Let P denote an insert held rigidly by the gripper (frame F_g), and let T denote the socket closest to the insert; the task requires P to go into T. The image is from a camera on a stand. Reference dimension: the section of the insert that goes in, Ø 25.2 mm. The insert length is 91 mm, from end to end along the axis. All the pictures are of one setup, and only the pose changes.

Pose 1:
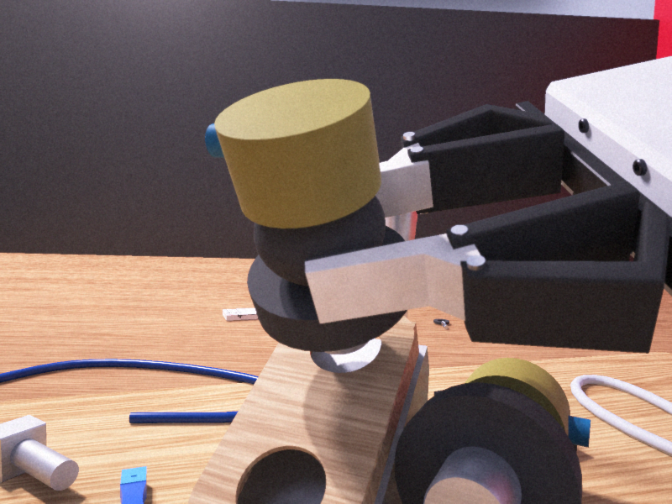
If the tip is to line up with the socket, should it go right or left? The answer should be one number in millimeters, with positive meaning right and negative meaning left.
-0.5
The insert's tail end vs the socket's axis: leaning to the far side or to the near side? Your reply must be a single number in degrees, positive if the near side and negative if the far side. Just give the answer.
0
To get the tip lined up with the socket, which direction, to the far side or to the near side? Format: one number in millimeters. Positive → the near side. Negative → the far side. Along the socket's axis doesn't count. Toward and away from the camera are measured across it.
-0.2
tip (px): [343, 332]

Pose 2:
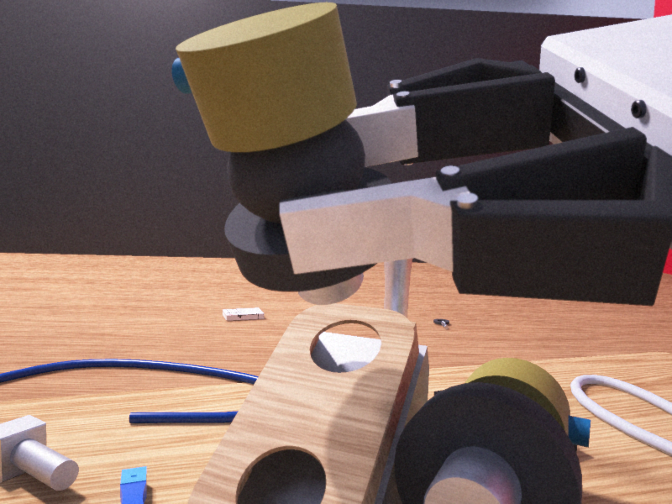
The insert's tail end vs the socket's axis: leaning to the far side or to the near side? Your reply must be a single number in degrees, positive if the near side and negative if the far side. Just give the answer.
-2
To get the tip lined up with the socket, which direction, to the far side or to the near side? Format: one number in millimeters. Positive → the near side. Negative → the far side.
3.0
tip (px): [330, 284]

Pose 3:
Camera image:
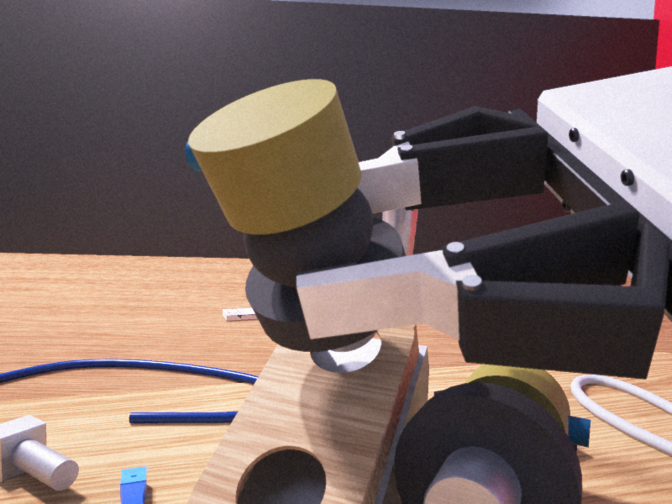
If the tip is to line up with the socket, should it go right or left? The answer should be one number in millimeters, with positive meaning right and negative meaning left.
-2.9
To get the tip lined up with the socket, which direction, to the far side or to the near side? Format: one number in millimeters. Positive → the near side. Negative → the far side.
0.5
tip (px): [348, 328]

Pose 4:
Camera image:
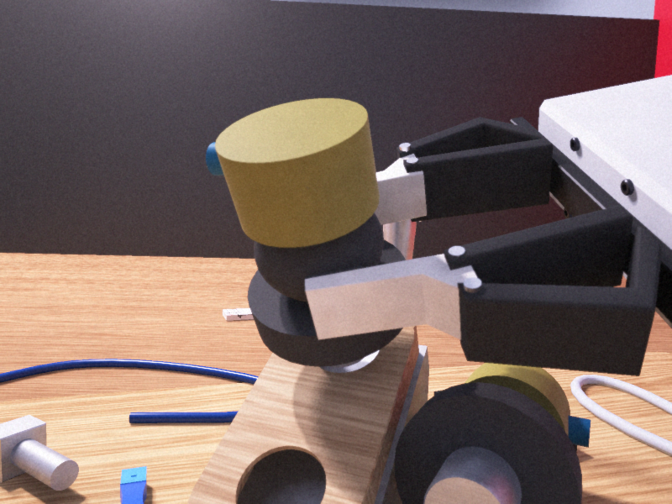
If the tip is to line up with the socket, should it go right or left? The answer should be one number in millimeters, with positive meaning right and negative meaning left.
0.9
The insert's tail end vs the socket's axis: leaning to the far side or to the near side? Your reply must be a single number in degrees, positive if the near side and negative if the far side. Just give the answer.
0
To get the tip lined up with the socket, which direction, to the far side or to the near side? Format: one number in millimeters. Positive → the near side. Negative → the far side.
-0.8
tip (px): [342, 344]

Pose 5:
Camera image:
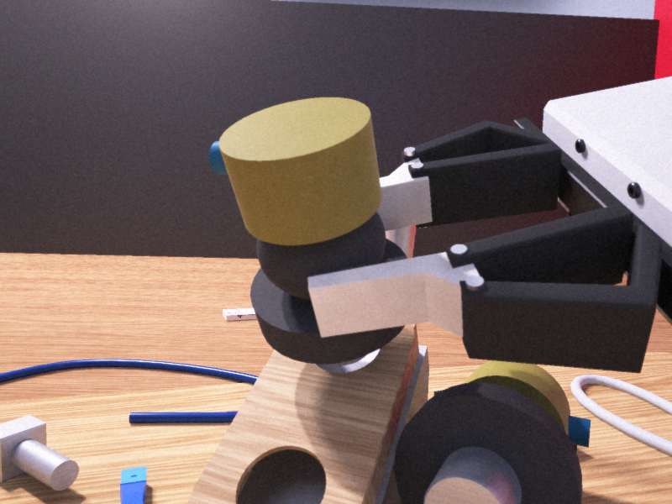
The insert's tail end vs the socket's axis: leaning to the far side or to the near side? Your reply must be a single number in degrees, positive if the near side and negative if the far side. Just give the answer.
0
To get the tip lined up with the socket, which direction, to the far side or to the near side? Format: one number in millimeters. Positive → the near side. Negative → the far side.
0.1
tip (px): [344, 342]

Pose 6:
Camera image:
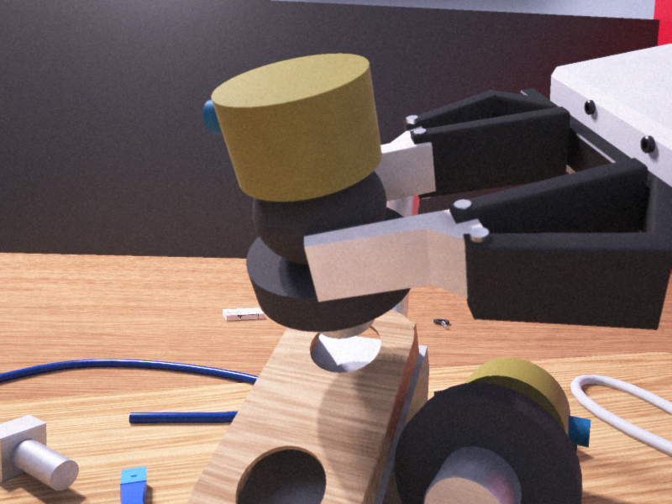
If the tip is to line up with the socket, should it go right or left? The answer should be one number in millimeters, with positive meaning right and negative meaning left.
-2.3
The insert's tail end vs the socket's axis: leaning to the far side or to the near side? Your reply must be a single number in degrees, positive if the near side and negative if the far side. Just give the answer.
-1
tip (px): [344, 316]

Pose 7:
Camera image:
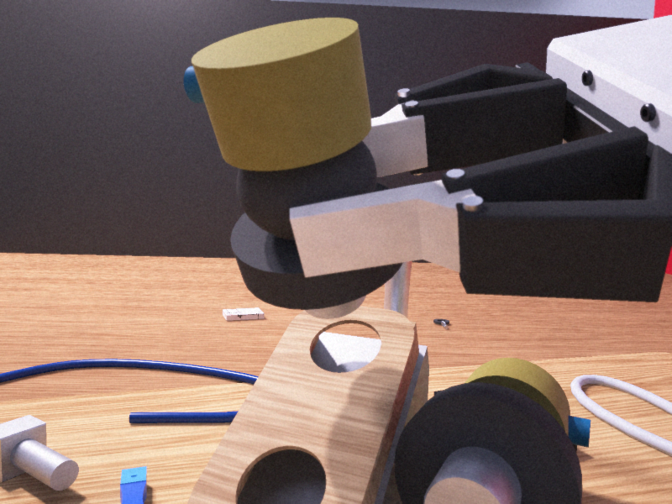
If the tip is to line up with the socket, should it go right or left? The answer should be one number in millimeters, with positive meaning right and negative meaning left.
0.0
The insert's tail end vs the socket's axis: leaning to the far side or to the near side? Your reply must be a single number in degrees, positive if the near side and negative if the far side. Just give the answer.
0
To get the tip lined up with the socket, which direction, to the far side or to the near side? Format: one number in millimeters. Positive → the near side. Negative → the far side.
0.0
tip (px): [333, 296]

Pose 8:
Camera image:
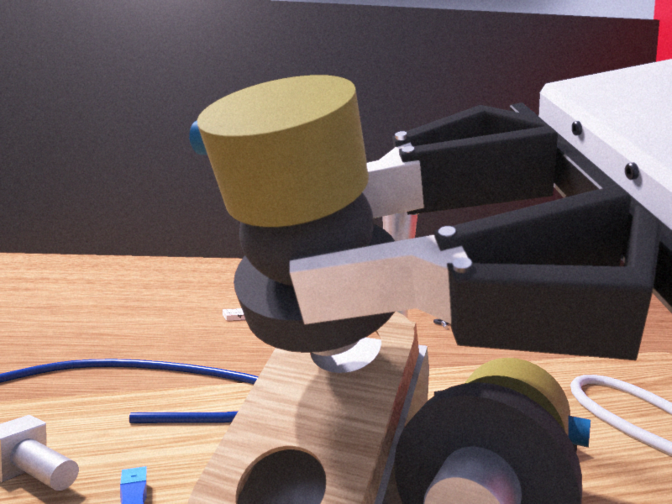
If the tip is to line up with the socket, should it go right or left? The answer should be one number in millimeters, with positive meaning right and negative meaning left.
3.5
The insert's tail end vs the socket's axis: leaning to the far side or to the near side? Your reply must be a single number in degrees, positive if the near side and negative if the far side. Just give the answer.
0
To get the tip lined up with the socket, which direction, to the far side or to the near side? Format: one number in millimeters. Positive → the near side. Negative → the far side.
-1.8
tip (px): [332, 332]
